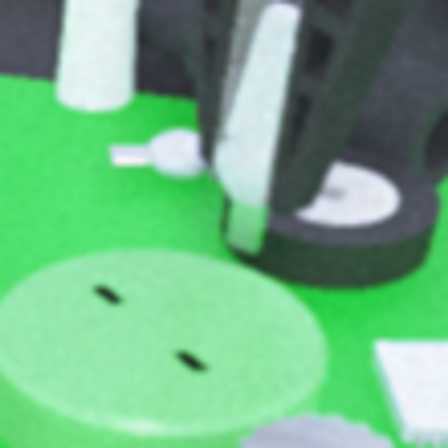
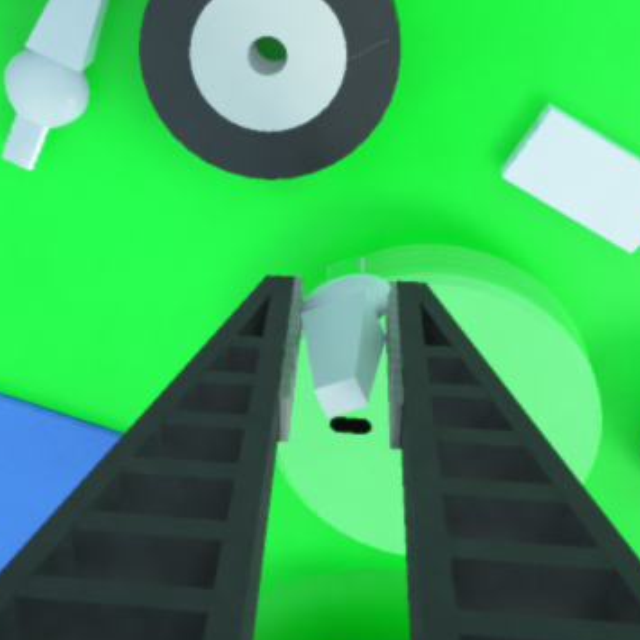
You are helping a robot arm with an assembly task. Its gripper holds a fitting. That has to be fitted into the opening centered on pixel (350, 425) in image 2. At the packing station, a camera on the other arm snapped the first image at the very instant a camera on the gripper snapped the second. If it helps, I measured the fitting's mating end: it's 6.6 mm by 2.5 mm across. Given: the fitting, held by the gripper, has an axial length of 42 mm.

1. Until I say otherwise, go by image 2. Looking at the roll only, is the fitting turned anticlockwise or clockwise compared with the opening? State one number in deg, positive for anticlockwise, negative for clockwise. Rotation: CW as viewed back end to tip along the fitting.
24

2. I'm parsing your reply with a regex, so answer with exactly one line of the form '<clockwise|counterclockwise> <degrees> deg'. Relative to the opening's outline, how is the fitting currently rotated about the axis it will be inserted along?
counterclockwise 24 deg
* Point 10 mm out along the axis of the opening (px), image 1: (112, 242)

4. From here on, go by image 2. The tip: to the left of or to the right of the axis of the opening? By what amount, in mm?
3 mm left
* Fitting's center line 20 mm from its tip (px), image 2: (343, 320)
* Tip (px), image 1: (242, 245)

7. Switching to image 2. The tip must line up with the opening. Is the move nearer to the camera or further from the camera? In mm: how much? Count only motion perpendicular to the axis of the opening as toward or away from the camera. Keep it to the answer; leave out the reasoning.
31 mm further
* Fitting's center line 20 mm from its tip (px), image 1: (261, 141)

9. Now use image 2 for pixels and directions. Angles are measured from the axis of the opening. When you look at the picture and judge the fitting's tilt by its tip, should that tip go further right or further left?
The tip should go further right.
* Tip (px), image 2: (346, 266)
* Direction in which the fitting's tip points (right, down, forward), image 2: [0.14, -0.37, 0.92]

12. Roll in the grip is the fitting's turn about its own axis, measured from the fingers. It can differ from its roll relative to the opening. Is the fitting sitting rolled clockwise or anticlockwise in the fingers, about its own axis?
Anticlockwise
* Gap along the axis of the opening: 0 mm
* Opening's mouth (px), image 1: (107, 294)
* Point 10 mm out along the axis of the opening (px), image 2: (348, 457)
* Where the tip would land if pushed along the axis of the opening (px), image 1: (241, 247)
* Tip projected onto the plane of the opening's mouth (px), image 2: (346, 264)
